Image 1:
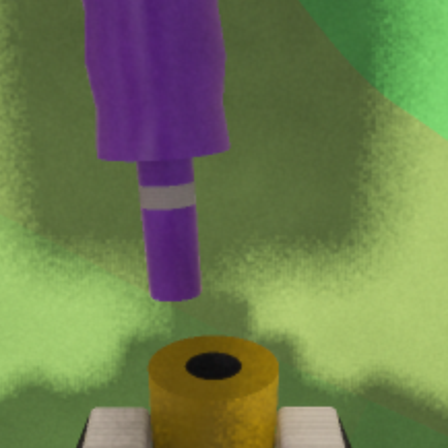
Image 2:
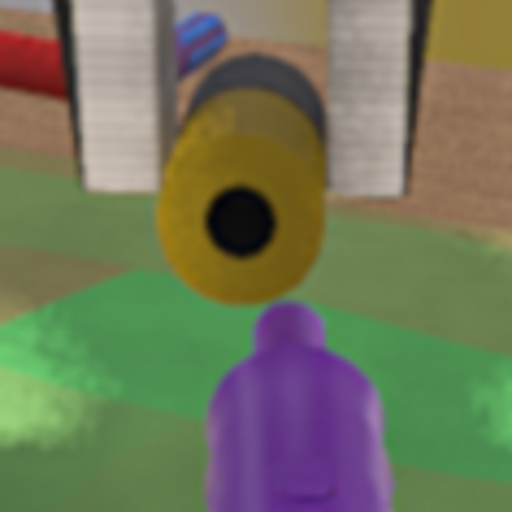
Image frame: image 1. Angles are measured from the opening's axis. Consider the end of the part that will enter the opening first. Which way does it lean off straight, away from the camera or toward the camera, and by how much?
Toward the camera, 9°
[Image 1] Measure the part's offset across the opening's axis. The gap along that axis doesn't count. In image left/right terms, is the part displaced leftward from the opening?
Yes
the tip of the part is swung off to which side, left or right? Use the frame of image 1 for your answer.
right
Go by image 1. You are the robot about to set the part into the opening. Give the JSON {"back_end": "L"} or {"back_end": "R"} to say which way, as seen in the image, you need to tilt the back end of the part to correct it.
{"back_end": "R"}
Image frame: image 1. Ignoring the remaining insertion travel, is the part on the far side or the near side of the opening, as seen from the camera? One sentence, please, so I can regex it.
It is on the far side.
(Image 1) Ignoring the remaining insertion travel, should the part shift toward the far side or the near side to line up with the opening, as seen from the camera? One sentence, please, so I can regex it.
It should shift toward the near side.
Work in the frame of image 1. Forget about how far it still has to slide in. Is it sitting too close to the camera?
No
